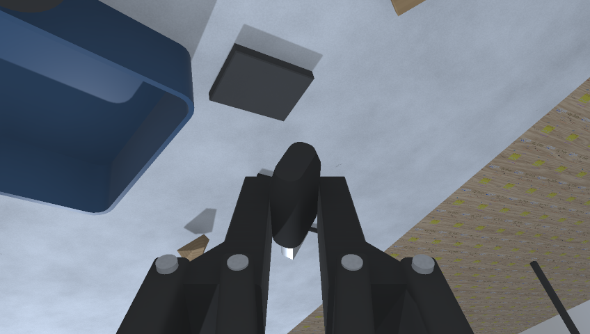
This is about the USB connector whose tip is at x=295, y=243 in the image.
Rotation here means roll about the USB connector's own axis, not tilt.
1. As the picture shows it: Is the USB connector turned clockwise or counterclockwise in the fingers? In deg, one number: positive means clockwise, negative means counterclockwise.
+27
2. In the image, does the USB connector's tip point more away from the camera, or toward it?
Away
